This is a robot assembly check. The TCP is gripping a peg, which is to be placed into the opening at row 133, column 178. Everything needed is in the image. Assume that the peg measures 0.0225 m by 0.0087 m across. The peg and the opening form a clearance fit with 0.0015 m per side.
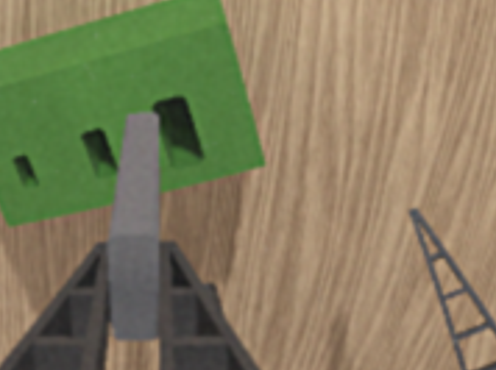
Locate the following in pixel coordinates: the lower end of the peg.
(143, 152)
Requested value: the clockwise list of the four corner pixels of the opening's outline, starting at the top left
(149, 103), (185, 93), (206, 162), (172, 171)
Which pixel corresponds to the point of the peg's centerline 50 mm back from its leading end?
(137, 240)
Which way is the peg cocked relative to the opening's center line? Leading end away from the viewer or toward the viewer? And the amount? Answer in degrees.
Away, 6°
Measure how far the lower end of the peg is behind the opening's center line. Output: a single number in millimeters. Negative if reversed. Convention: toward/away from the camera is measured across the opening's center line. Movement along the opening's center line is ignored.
-8.0
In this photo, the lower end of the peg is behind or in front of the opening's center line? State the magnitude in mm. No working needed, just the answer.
In front, 8.0 mm
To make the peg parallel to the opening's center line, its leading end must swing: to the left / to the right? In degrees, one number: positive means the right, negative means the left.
1
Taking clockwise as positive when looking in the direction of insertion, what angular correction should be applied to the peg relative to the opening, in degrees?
-16°
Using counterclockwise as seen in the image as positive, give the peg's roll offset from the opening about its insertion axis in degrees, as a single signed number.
-16
